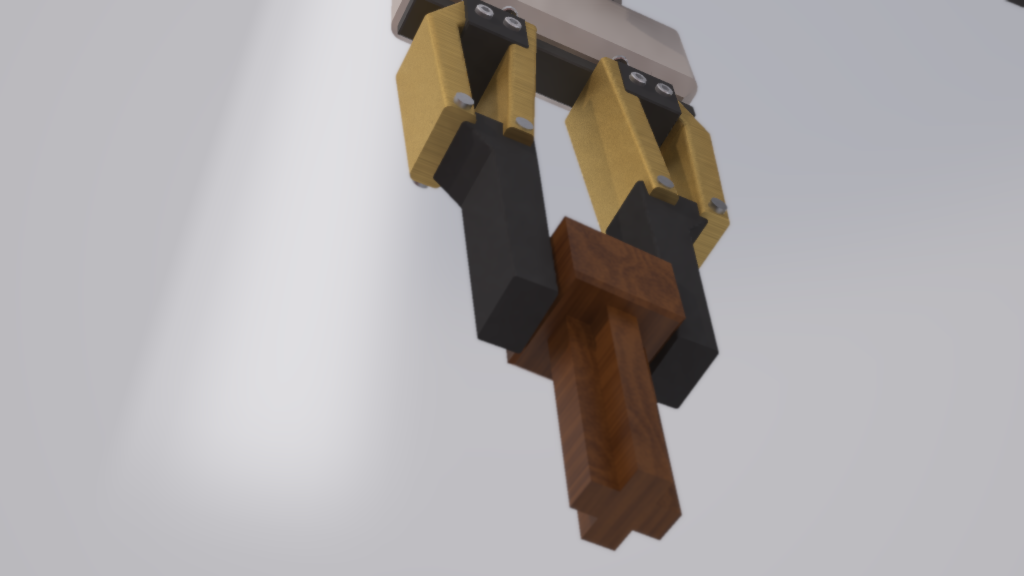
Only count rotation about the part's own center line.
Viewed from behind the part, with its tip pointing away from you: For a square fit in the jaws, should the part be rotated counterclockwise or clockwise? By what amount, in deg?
clockwise, 3°

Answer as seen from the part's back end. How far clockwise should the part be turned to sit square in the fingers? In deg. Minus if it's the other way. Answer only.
3
